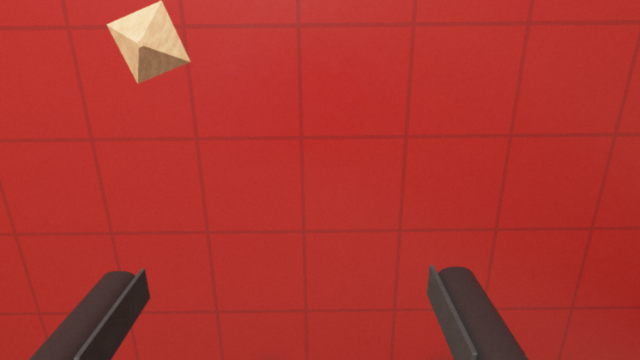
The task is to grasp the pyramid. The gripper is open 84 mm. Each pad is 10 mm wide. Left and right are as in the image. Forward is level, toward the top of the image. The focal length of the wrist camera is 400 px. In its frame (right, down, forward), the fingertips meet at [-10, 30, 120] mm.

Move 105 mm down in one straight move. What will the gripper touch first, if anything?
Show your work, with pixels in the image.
Path of the gripper's tip: [287, 281] to [301, 169]
Height above the table: 96 mm to -10 mm
After 96 mm, a finger hits the table at [383, 165].
Answer: The table

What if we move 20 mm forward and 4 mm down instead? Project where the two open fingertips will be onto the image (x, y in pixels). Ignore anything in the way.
[142, 217] and [431, 213]

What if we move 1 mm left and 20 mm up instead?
[113, 328] and [443, 323]
